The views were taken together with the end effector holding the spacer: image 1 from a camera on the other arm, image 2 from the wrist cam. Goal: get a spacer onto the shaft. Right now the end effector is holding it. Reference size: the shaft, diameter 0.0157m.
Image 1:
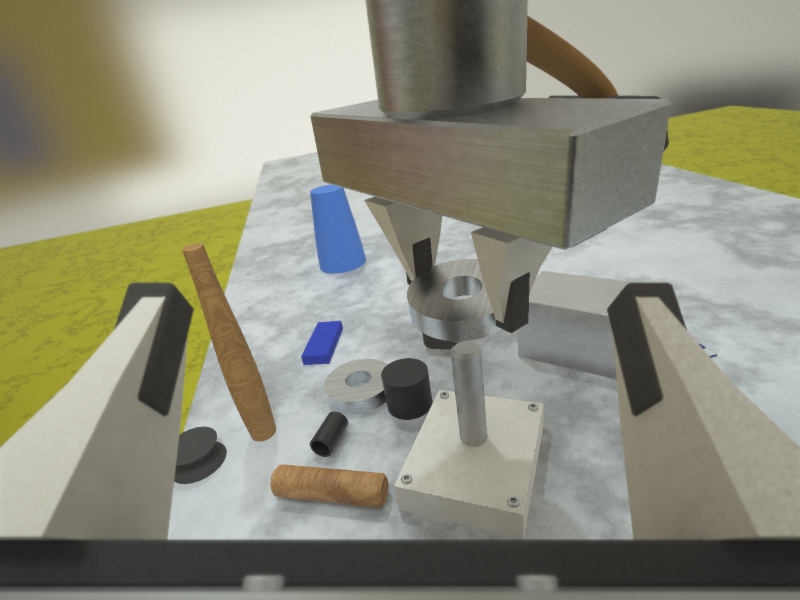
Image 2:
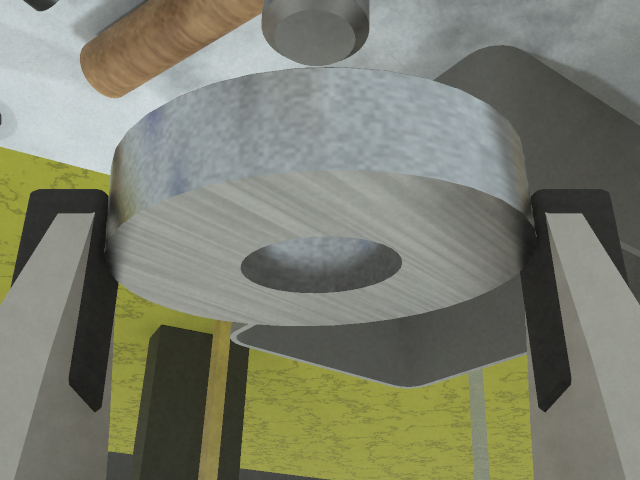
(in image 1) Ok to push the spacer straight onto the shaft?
No. Tilt the spacer's back end 7 degrees further from the camera, pivoting on its leading end. Then guide it straight on.
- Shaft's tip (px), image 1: (465, 347)
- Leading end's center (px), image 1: (463, 307)
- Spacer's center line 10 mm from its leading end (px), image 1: (461, 290)
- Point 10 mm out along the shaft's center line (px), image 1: (463, 330)
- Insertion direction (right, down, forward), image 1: [0.14, 0.86, 0.48]
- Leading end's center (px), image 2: (318, 183)
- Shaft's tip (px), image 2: (314, 39)
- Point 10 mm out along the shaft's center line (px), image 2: (312, 94)
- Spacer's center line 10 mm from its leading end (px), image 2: (321, 255)
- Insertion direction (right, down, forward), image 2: [0.03, -0.88, 0.47]
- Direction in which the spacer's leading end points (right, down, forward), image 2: [-0.03, -0.92, 0.38]
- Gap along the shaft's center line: 24 mm
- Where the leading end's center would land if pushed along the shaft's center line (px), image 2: (324, 39)
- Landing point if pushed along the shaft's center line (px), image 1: (467, 348)

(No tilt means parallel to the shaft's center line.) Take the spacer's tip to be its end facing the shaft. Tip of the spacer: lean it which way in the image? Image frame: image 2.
Right

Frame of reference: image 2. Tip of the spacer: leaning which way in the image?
Left
